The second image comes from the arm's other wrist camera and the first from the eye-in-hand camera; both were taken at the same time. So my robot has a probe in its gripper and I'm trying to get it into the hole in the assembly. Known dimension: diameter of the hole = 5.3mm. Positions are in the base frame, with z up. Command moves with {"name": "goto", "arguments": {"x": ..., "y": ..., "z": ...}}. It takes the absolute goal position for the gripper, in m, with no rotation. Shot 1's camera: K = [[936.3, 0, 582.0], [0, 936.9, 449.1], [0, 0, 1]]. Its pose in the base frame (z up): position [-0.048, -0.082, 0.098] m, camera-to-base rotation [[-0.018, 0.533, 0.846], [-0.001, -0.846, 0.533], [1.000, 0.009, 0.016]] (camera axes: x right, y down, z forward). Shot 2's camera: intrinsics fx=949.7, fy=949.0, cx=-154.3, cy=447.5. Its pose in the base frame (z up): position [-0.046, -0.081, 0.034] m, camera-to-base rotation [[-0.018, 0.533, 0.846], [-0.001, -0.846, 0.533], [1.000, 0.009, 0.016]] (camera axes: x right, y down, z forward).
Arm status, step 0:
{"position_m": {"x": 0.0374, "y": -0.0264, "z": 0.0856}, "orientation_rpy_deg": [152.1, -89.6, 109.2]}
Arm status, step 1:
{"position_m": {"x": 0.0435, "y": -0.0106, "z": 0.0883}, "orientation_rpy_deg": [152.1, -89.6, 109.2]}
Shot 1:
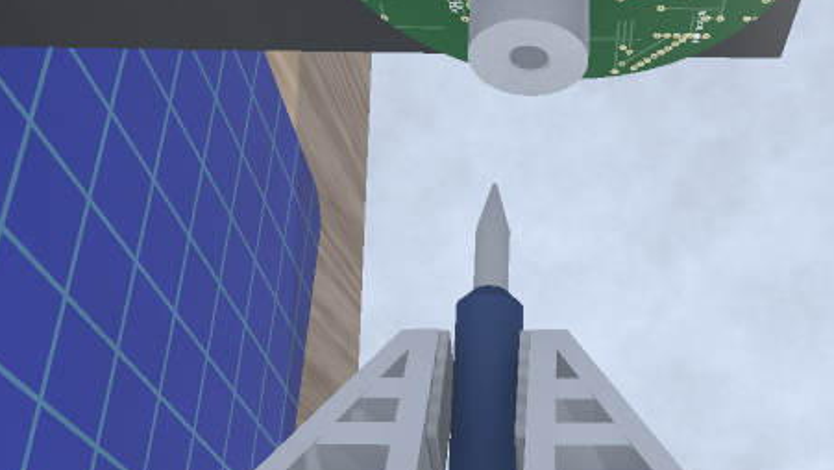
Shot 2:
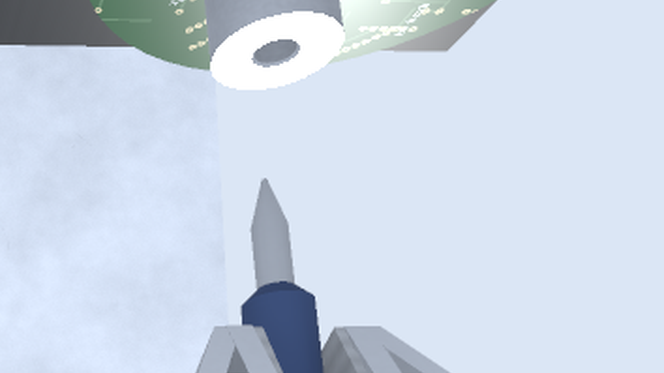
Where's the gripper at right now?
{"x": 0.0435, "y": -0.0106, "z": 0.0883}
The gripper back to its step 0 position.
{"name": "goto", "arguments": {"x": 0.0374, "y": -0.0264, "z": 0.0856}}
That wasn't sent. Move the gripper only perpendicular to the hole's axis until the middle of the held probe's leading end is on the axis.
{"name": "goto", "arguments": {"x": 0.0446, "y": -0.0102, "z": 0.0922}}
